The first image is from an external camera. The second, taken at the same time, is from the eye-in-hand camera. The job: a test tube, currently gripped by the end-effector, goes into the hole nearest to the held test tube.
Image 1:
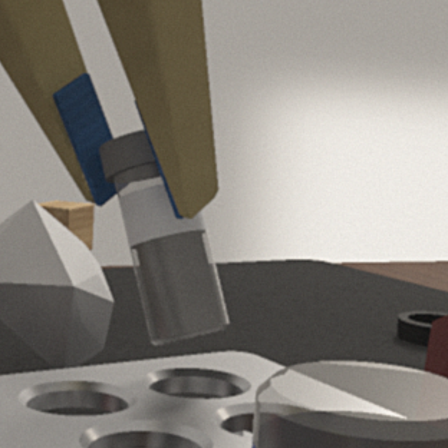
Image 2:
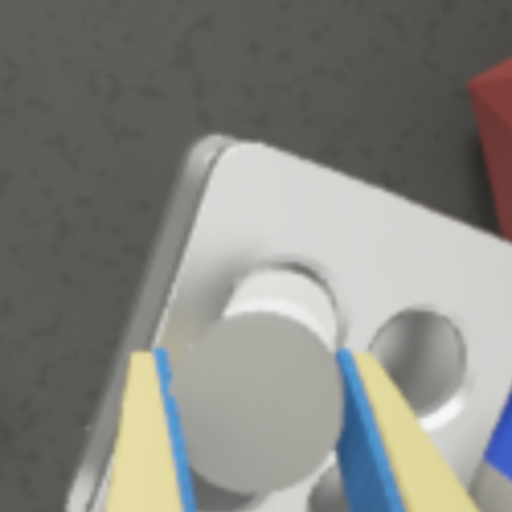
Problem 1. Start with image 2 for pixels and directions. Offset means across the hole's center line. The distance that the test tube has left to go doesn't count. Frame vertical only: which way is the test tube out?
Toward the top

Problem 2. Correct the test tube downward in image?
Yes

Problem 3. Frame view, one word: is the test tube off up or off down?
up

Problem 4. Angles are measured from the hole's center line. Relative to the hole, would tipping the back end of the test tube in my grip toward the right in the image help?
Yes

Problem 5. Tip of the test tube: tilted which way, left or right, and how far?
21° to the right

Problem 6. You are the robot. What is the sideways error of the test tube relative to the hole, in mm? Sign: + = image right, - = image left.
-3.8 mm
